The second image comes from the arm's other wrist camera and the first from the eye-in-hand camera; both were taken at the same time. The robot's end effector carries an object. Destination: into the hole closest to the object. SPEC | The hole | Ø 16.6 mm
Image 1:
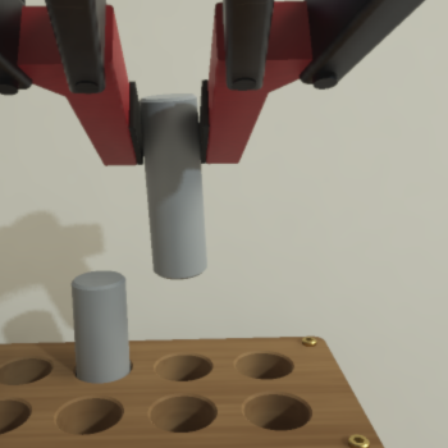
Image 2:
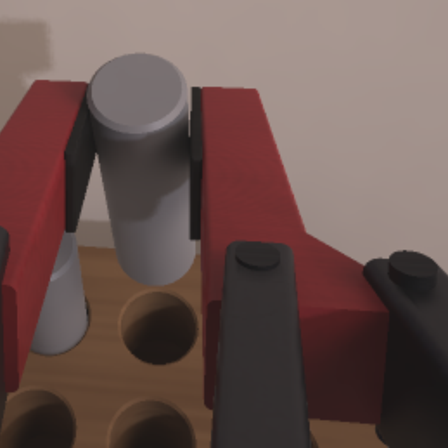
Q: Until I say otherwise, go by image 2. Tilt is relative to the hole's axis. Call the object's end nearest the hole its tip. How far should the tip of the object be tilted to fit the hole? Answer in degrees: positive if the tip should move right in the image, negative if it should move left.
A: -2°
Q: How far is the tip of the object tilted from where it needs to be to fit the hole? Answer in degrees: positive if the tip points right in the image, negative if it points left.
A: +2°
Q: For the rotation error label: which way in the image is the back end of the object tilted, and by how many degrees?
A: Left, 2°
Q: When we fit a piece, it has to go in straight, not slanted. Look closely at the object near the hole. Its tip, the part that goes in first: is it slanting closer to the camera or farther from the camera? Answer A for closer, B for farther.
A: B
